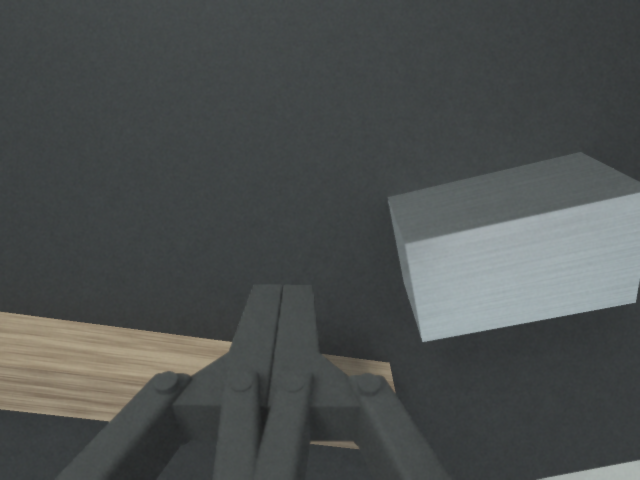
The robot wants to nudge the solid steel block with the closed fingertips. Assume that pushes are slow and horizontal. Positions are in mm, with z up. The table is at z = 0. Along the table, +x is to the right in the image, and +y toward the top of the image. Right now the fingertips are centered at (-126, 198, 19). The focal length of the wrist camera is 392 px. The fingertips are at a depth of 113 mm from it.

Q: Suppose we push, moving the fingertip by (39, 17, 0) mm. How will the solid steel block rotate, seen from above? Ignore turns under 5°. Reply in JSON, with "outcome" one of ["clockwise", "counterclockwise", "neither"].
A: {"outcome": "clockwise"}
